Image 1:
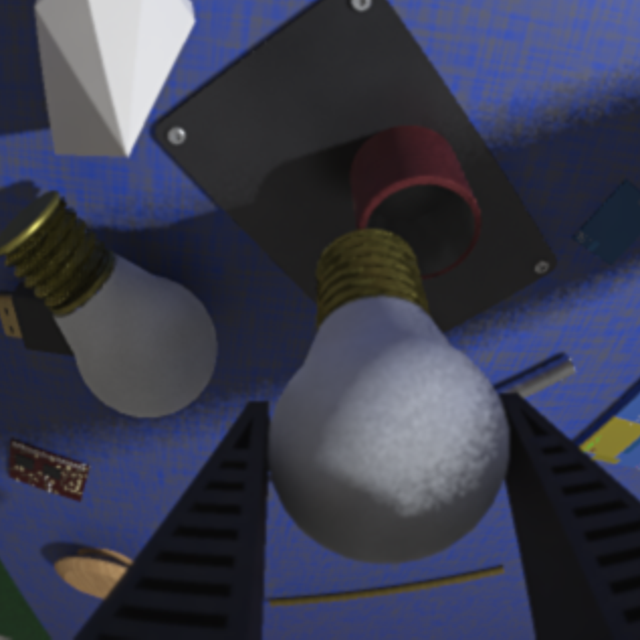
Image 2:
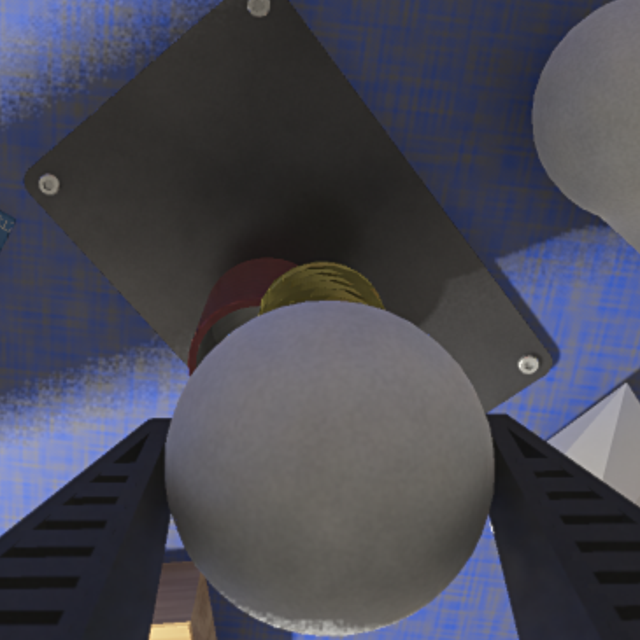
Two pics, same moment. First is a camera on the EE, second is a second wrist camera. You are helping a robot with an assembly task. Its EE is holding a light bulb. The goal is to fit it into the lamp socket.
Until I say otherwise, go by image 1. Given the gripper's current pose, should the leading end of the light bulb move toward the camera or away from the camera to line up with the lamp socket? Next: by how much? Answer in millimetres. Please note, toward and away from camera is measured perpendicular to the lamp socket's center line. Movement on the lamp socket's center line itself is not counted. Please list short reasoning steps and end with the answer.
Image 1: leading end at (366, 268), lamp socket at (420, 232)
Image 2: leading end at (322, 319), lamp socket at (261, 368)
Let g be the gap along the axis, d the offset away from image 1's camera, and s the offset to the right in image 1
s ≈ -14.7 mm
In image 1 it looks 5.1 mm out along the axis: 0.59 g + 0.8 d + 0.07 s = 5.1
In image 2 it looks -11.3 mm out along the axis: 0.42 g - 0.84 d + 0.35 s = -11.3
Solving: g = 0.3 mm, d = 7.5 mm
=> toward, 7.5 mm
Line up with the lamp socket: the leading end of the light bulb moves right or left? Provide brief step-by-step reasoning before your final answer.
Leading end at (366, 268), lamp socket at (420, 232)
Gap along the axis ≈ 0.1 mm
Pushed straight in, it lands at (366, 267)
Its miss has a component of 59.8 px left
Scale that way ≈ 4.06 px/mm
Offset = 59.8 / 4.06 = 14.7 mm
=> right
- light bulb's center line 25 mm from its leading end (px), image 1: (375, 338)
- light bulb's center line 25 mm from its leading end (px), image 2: (324, 371)
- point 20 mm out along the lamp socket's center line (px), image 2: (255, 413)
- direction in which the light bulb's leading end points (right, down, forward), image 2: [0.01, -0.35, 0.94]
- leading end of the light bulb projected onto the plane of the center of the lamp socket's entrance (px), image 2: (322, 319)
